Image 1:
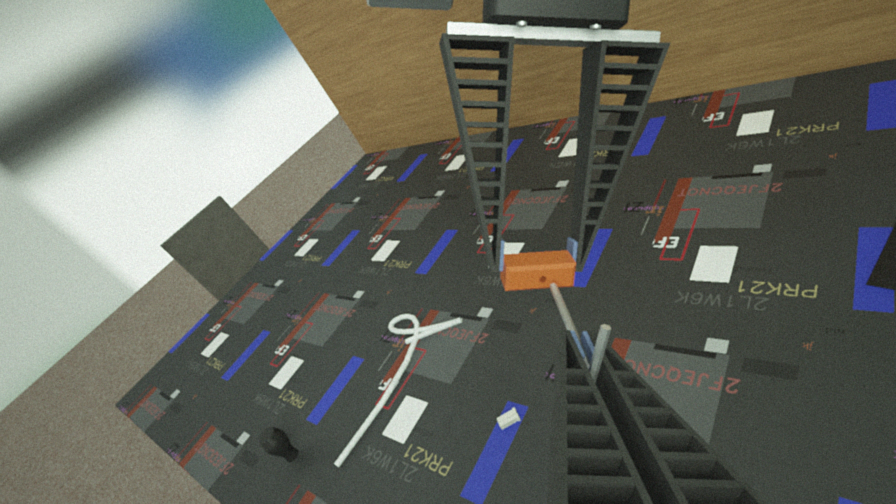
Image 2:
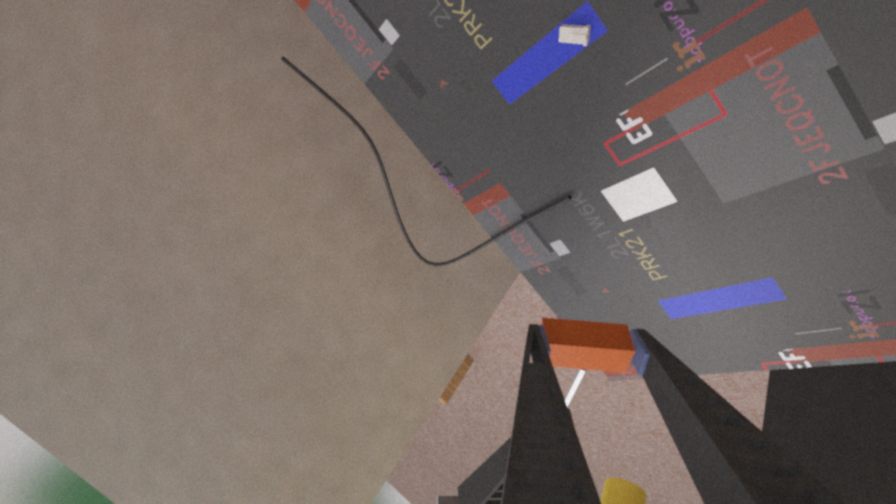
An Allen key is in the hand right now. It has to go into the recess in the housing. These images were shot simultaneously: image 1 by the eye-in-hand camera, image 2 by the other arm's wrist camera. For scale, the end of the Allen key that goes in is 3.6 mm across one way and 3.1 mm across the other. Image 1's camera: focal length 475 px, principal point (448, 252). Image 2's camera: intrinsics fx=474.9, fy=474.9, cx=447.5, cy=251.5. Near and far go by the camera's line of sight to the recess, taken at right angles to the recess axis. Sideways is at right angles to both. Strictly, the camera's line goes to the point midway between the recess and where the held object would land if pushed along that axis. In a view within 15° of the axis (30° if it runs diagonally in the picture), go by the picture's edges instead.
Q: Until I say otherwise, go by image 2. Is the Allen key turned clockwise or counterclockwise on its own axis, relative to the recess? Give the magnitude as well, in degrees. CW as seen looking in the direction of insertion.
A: Unclear from this view: somewhere between 38° clockwise and 1° clockwise. I'd look again from closer, or from another side.
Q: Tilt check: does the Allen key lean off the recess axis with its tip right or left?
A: Right
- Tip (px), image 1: (553, 285)
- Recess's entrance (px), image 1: (542, 279)
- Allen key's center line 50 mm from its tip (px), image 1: (580, 350)
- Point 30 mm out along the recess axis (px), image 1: (560, 312)
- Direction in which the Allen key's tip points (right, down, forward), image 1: [-0.02, -0.46, 0.89]
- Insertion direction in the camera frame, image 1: [-0.08, -0.44, 0.89]
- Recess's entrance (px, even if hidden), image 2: (579, 357)
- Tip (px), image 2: (583, 367)
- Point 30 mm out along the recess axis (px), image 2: (565, 396)
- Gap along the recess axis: 7 mm
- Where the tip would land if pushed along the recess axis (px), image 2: (587, 358)
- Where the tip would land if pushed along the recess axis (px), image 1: (549, 278)
